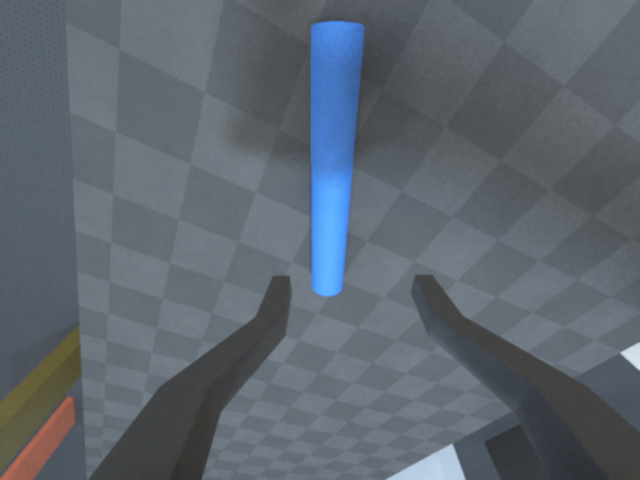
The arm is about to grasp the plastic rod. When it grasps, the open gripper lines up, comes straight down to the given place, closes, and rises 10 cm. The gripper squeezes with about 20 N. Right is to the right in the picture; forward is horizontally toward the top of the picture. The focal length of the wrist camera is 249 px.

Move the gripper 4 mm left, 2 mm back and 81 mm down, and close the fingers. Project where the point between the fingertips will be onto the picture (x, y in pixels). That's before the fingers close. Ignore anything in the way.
(332, 202)

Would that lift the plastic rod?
No.
